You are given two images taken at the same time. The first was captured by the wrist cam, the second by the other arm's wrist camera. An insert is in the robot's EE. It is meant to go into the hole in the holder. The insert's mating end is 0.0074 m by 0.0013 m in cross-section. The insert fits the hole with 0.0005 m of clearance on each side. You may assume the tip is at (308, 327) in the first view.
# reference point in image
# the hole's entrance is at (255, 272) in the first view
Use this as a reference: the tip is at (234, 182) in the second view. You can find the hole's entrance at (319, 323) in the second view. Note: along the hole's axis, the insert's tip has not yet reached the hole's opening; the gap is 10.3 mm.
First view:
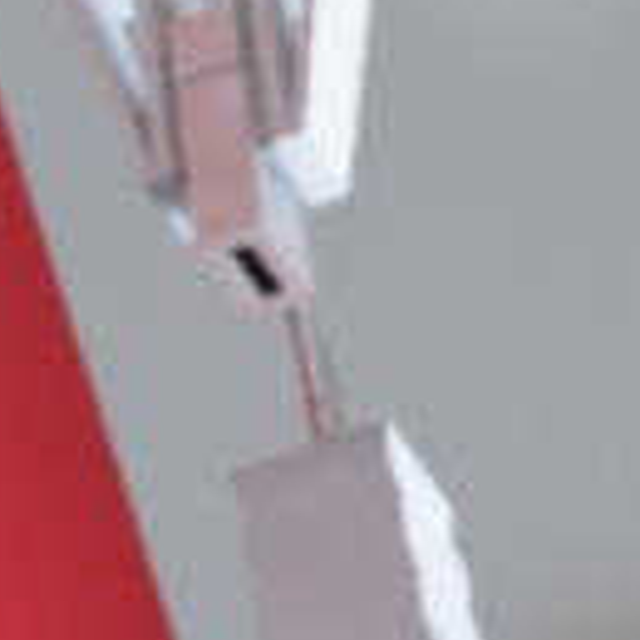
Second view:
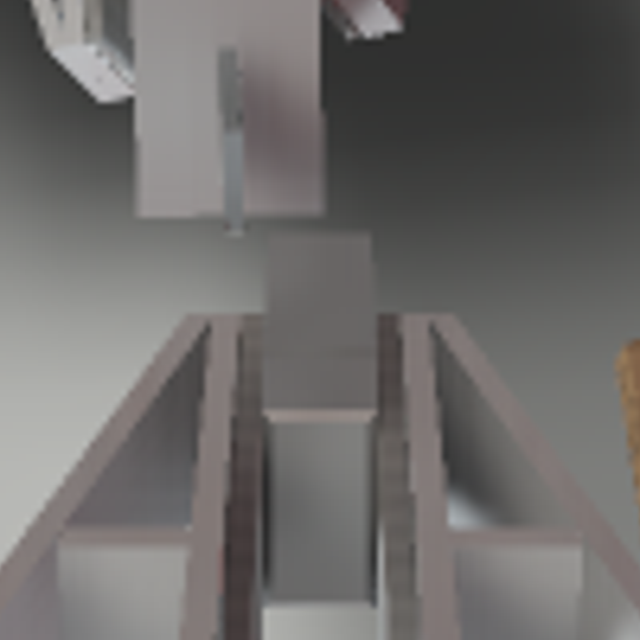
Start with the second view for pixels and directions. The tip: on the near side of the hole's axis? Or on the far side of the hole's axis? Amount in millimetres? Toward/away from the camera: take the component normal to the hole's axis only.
near side, 5.1 mm

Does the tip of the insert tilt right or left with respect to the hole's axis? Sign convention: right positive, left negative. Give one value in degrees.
3.1

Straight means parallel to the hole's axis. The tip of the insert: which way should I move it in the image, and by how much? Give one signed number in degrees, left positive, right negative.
3.1°

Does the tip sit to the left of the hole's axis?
yes

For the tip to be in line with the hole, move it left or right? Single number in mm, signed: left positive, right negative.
-5.8
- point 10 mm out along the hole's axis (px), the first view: (268, 371)
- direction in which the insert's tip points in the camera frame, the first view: [-0.19, -0.90, 0.40]
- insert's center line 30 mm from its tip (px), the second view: (223, 31)
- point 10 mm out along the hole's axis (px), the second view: (319, 259)
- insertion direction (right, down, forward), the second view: [0.00, 0.40, -0.92]
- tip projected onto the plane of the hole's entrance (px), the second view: (229, 245)
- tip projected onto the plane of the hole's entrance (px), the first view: (293, 223)

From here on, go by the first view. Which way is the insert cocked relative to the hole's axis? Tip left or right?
left

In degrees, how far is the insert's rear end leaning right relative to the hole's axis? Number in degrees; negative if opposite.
3.0
